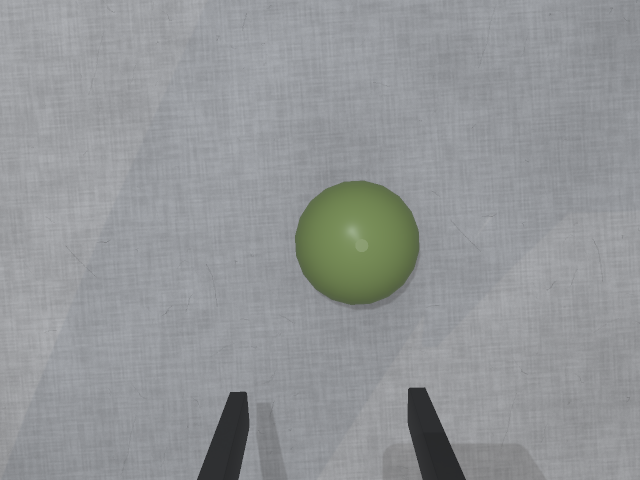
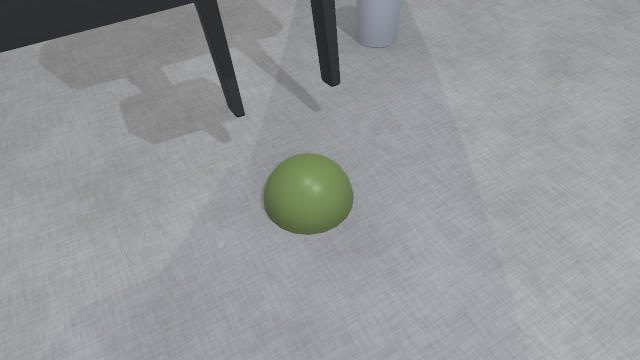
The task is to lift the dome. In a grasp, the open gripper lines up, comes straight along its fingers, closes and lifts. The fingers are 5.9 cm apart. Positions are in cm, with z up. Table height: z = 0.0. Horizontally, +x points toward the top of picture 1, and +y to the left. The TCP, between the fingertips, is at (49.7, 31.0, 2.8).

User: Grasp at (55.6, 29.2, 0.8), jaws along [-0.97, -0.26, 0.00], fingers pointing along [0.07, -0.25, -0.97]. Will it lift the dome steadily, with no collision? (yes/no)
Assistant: yes
